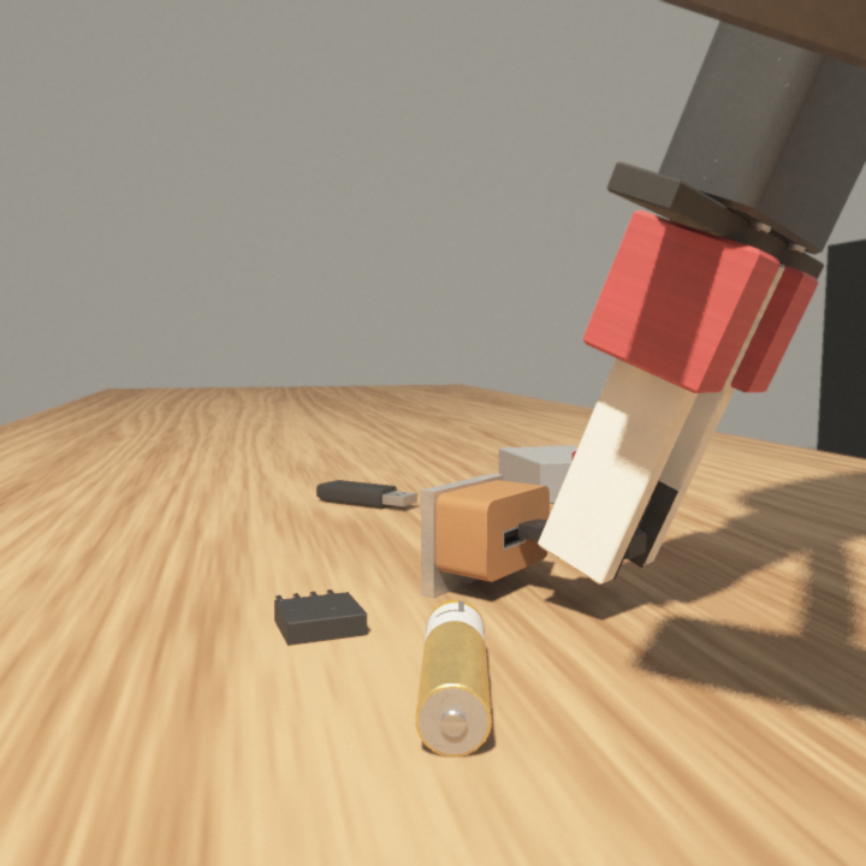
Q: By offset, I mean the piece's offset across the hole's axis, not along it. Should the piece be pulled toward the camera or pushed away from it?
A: pulled
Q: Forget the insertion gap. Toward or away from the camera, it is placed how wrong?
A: Too far away from the camera
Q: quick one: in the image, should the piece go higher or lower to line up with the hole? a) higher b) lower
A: b
